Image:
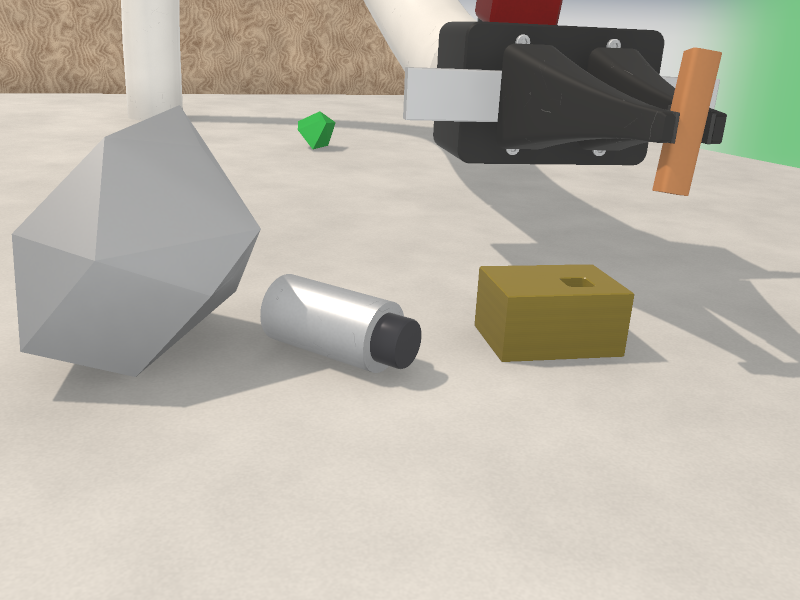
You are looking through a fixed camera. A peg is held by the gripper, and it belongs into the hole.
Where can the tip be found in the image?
(669, 193)
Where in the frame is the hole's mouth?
(577, 281)
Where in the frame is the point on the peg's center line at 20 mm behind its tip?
(687, 115)
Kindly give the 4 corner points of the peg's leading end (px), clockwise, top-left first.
(650, 190), (661, 191), (690, 196), (678, 195)
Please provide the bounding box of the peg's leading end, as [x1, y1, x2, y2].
[650, 190, 690, 196]
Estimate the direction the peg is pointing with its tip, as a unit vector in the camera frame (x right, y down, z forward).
[-0.16, 0.97, 0.18]
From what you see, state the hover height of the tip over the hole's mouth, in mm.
27.7 mm
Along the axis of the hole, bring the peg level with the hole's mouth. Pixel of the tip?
(652, 292)
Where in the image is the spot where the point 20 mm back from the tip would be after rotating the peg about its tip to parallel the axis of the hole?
(683, 115)
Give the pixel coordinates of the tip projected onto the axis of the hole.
(590, 185)
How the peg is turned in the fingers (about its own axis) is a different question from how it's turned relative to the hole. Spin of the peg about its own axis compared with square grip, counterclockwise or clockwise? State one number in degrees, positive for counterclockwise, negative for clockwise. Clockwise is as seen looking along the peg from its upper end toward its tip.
-10
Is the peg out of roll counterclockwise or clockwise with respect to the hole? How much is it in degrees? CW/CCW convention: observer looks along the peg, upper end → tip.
Clockwise, 10°
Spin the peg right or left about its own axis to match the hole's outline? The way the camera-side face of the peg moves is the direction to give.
Right
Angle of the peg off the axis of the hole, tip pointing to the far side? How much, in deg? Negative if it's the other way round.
-12
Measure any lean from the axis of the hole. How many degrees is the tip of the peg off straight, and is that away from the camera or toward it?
12°, toward the camera
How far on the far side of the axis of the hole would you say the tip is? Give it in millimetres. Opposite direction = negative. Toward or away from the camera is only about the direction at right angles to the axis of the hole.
-0.1
